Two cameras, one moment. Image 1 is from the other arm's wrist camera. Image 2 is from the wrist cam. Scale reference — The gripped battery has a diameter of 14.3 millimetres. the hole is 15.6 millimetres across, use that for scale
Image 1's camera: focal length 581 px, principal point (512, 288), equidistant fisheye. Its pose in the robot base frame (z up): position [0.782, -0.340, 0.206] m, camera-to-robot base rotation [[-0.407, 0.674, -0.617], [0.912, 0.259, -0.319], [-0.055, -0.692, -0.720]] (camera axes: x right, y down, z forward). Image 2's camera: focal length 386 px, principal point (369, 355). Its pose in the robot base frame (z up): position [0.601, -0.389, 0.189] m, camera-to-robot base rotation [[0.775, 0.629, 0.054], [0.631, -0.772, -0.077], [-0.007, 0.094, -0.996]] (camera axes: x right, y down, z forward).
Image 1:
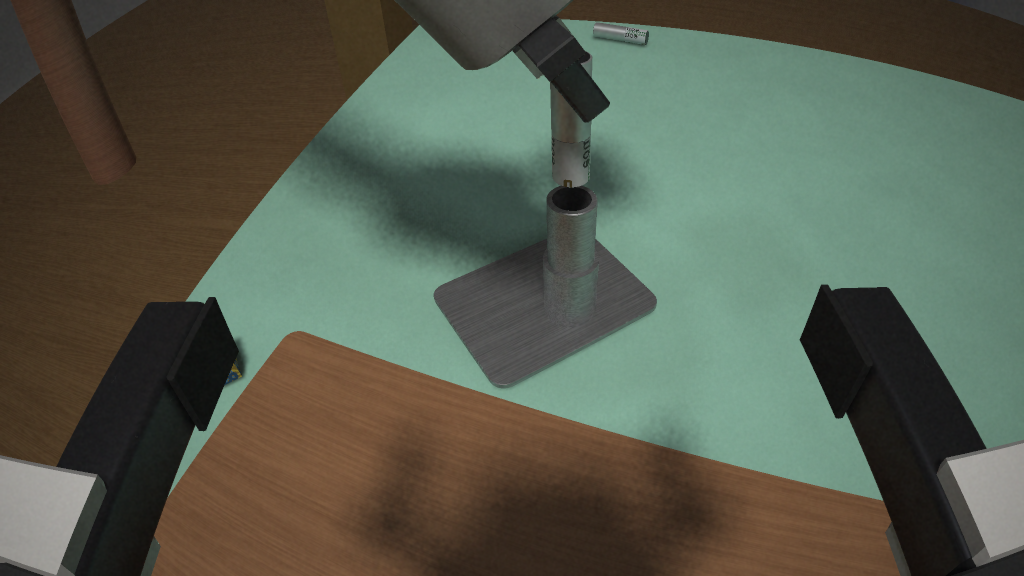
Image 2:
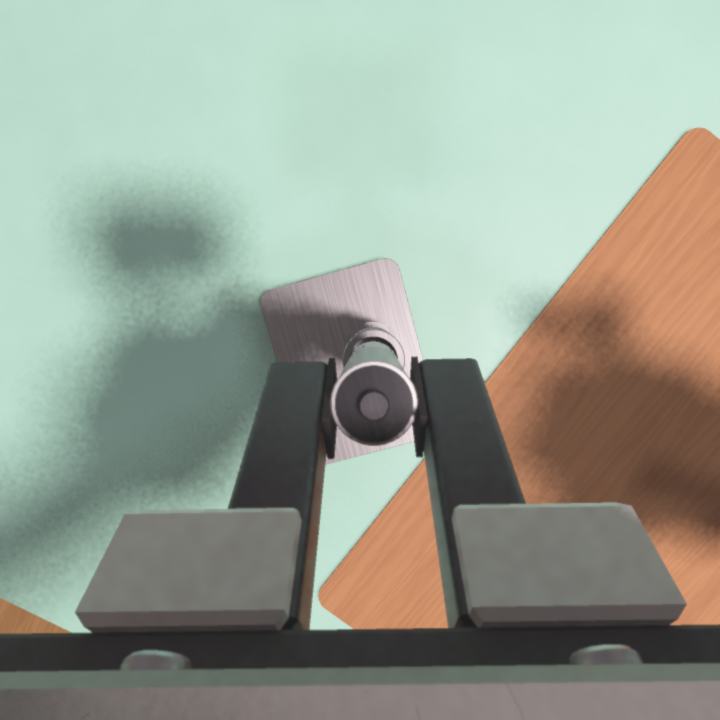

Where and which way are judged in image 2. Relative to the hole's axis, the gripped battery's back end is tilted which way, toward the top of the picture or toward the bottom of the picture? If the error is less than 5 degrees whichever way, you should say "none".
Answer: none
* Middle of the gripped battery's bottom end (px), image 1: (571, 177)
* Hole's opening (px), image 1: (571, 198)
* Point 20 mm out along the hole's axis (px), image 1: (572, 155)
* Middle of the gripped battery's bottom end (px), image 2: (373, 365)
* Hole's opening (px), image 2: (373, 360)
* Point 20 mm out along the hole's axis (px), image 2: (374, 368)
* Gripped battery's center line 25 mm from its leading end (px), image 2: (373, 379)
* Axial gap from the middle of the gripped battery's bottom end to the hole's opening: 10.3 mm
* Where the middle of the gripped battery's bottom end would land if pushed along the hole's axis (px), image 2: (373, 361)
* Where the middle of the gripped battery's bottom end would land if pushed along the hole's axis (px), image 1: (570, 198)
